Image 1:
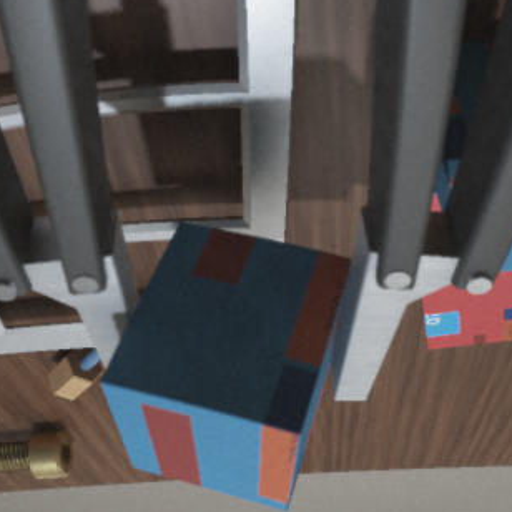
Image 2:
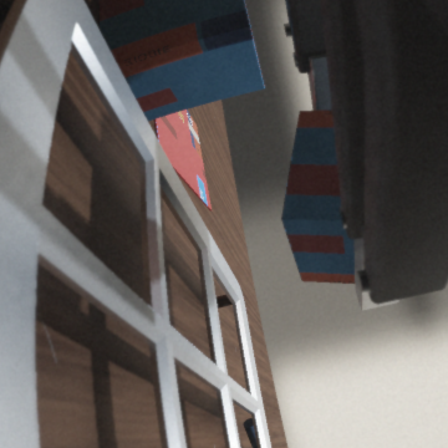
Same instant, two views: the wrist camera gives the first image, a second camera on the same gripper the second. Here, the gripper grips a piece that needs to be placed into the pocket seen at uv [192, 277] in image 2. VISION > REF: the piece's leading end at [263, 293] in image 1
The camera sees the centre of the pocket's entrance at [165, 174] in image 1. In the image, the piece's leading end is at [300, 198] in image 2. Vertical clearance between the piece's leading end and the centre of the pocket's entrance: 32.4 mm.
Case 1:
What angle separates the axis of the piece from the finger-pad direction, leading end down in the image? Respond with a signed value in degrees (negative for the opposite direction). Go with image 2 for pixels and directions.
-18

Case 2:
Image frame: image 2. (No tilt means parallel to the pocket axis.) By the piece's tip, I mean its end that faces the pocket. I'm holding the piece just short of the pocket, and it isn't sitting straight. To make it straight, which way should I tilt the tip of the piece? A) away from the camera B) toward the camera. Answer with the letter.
B

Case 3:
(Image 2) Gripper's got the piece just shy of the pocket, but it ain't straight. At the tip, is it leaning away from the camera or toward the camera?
Away

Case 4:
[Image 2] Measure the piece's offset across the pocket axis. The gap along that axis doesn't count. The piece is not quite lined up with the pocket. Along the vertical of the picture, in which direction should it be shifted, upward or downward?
Downward

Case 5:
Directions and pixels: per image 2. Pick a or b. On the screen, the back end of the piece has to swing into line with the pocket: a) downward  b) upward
b

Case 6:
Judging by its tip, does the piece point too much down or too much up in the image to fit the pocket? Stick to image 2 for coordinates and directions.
up

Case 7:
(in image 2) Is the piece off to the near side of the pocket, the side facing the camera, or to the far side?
far

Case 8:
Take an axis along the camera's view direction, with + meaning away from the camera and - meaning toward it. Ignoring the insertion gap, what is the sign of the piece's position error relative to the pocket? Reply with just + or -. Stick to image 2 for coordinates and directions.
+

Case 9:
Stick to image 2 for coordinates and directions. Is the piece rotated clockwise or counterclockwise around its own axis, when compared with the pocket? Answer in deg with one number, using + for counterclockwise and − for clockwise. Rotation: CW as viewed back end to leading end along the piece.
0
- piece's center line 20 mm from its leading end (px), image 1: [238, 359]
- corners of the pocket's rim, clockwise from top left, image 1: [75, 122], [240, 111], [243, 223], [104, 230]
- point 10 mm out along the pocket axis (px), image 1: [163, 199]
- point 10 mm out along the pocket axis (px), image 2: [228, 267]
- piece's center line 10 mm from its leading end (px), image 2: [333, 199]
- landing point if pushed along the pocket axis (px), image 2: [196, 225]
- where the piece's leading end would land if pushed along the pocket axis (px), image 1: [258, 201]
